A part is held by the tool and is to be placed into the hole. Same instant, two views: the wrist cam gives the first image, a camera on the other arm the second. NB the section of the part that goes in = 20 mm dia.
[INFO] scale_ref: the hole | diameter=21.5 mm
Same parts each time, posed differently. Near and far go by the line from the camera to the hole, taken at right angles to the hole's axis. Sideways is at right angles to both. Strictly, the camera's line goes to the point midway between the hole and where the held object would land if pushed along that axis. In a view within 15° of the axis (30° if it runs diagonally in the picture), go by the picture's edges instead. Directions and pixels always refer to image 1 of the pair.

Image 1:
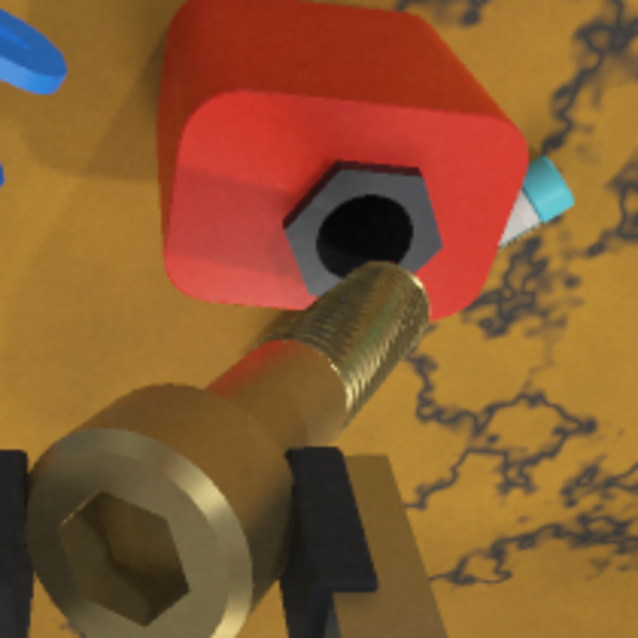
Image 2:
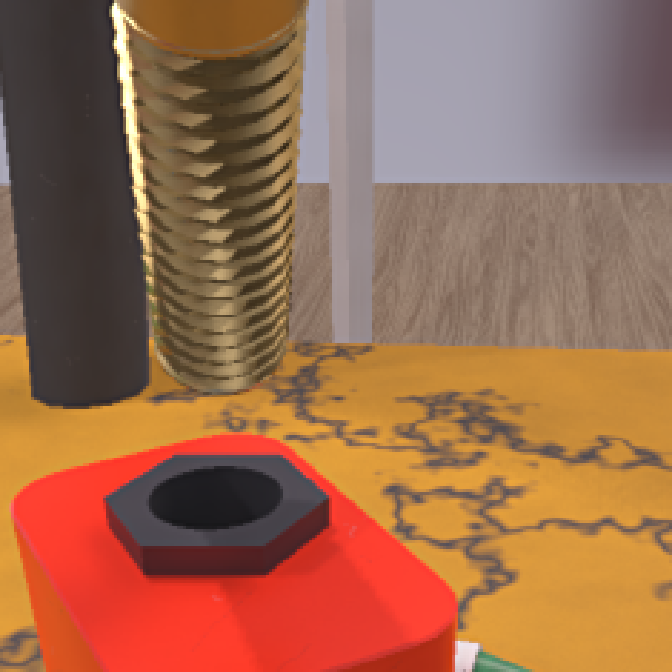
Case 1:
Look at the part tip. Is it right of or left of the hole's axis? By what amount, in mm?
left, 1.7 mm
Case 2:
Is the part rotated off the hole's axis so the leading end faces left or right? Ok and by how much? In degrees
right, 20°
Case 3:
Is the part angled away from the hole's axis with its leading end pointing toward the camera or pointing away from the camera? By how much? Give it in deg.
away, 26°
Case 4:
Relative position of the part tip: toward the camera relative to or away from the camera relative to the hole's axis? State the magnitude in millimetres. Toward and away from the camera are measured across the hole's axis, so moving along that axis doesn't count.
away, 2.6 mm
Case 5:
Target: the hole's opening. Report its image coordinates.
[364, 239]
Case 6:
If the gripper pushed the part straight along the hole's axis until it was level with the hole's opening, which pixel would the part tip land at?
[360, 251]

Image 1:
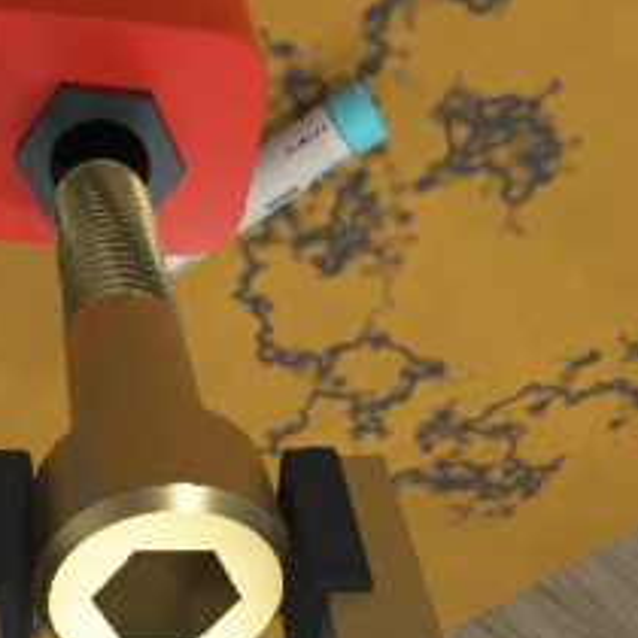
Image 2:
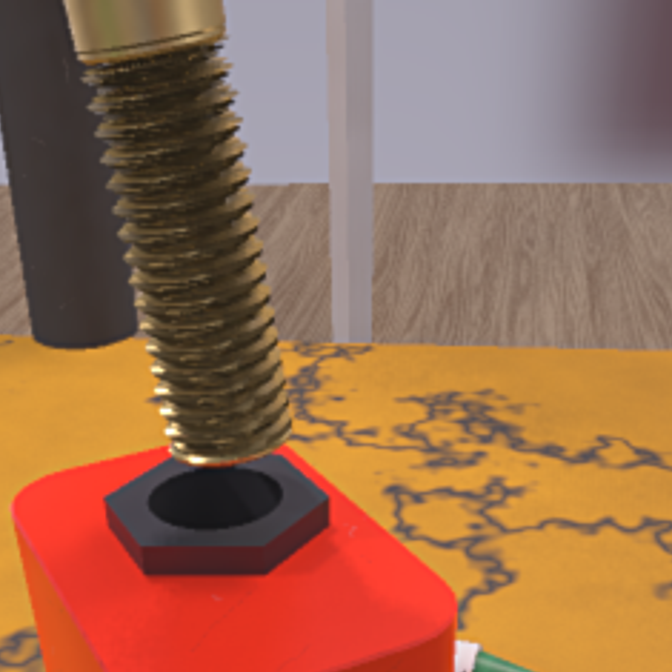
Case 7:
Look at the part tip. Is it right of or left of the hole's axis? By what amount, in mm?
right, 0.5 mm
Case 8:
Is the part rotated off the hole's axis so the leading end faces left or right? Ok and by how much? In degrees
left, 5°
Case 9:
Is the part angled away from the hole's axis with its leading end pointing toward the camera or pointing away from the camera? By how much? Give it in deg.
away, 5°
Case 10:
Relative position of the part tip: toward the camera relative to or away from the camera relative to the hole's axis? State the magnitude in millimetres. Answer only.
away, 3.9 mm
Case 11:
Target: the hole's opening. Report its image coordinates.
[99, 167]
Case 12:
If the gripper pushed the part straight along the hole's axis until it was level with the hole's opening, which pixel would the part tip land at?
[101, 184]

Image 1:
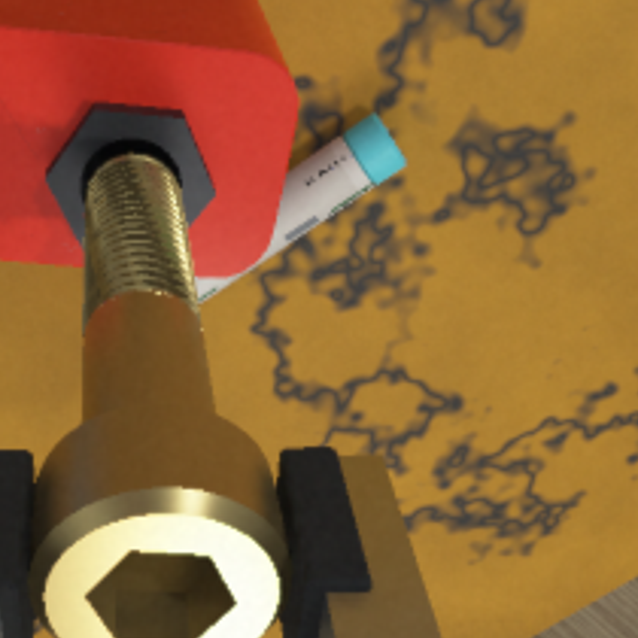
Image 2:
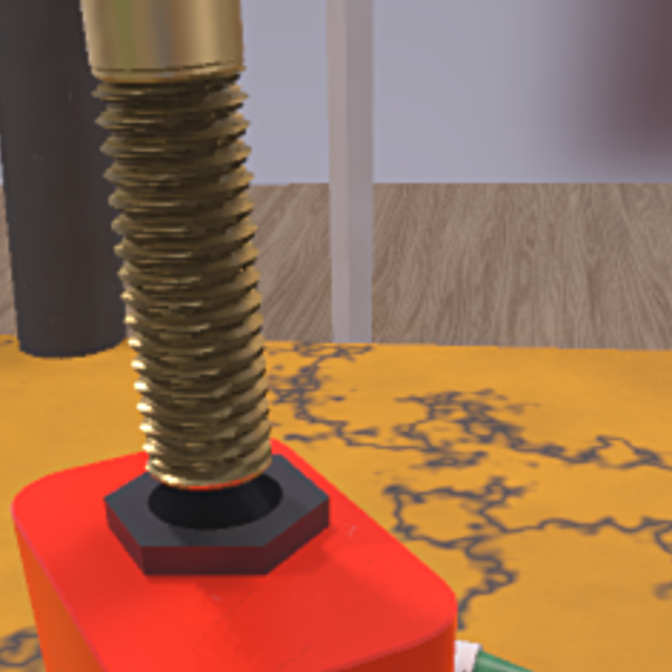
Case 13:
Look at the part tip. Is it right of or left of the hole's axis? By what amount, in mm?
right, 0.3 mm
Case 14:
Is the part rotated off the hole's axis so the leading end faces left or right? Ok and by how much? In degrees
left, 1°
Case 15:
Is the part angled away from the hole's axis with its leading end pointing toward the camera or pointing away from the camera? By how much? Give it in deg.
0°
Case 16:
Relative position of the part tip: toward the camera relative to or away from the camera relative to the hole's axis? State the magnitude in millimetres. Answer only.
toward, 0.2 mm
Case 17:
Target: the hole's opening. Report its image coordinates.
[131, 187]
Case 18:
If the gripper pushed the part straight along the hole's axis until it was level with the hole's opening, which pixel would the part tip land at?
[132, 186]
